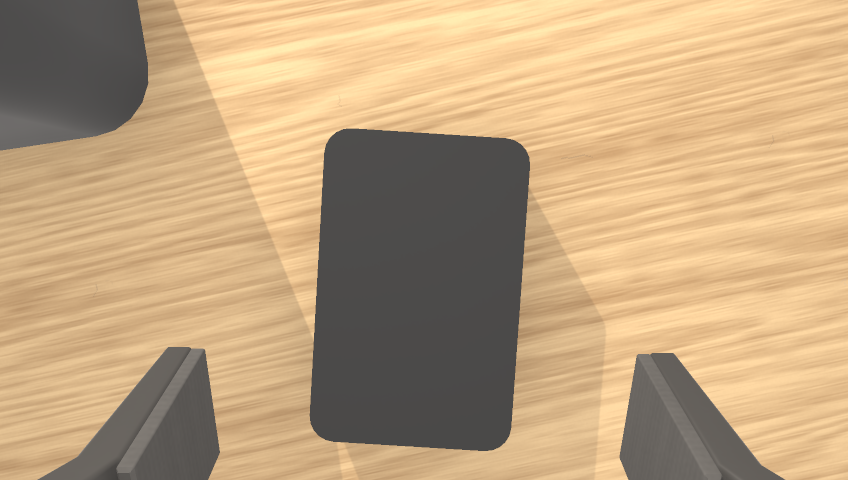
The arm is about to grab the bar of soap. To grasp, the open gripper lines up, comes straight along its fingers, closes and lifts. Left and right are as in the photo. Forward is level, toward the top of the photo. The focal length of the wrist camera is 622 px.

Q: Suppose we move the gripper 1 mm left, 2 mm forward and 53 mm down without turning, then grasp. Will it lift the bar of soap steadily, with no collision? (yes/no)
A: no

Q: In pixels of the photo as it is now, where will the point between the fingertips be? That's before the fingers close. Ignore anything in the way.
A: (418, 334)

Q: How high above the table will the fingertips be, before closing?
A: 37 mm

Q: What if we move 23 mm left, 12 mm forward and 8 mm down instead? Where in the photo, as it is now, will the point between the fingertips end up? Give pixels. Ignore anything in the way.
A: (302, 329)

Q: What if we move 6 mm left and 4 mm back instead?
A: (385, 427)

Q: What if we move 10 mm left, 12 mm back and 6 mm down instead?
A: (366, 457)
